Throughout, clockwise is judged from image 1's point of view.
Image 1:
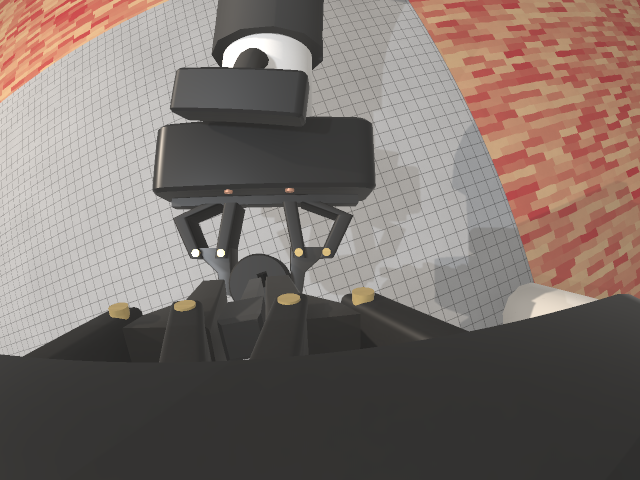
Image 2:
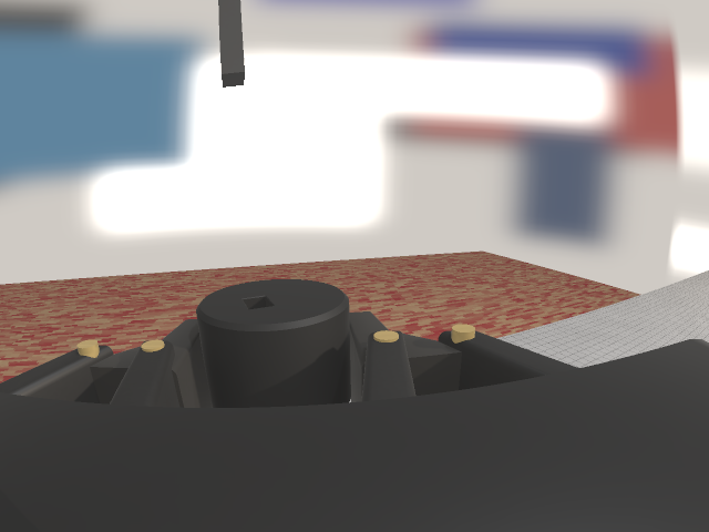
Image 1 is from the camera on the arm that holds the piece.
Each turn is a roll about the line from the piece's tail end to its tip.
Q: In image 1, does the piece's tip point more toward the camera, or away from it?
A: Away
